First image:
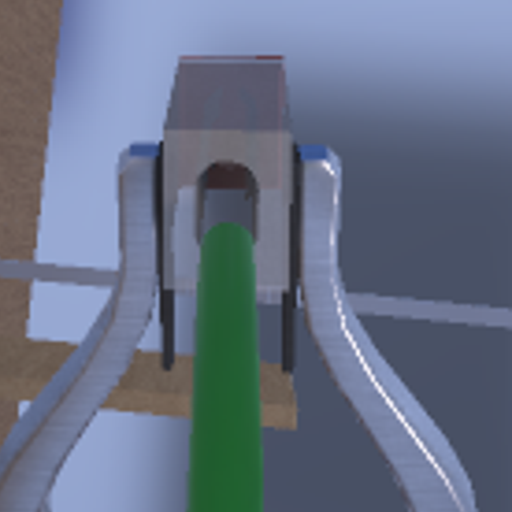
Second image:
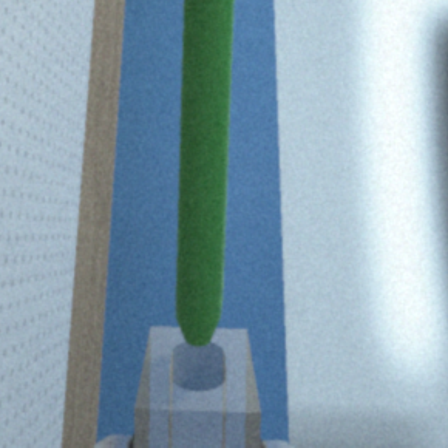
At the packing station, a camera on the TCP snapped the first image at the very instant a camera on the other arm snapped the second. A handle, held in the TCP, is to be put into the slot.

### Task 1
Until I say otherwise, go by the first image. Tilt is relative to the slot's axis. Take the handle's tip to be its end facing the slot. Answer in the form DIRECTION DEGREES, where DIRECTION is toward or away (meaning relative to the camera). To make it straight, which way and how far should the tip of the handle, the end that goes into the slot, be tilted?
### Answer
away 5
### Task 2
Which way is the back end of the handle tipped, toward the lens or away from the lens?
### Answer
Away from the lens
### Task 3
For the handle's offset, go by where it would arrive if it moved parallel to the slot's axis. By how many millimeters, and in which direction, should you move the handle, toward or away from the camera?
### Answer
2.6 mm toward the camera
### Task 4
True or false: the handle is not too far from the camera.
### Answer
False
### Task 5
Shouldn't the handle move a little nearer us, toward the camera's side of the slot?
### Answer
Yes
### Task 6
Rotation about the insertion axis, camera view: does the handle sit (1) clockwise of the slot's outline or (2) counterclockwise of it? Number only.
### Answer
1
